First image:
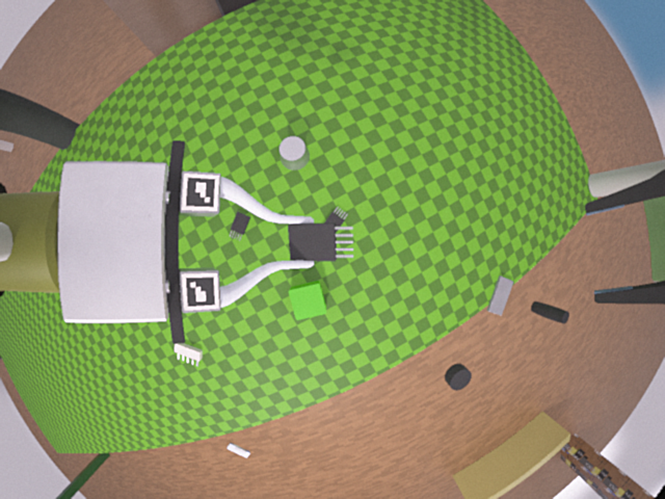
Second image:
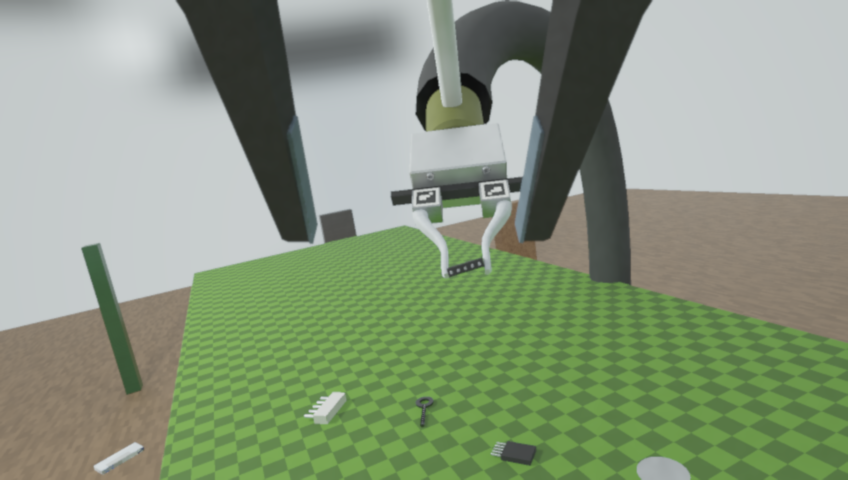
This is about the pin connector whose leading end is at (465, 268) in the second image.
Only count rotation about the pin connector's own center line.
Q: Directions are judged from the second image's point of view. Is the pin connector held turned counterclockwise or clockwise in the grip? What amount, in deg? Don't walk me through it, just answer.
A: counterclockwise, 12 degrees

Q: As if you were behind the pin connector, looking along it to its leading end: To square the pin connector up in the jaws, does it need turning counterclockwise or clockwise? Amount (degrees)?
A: counterclockwise, 12 degrees
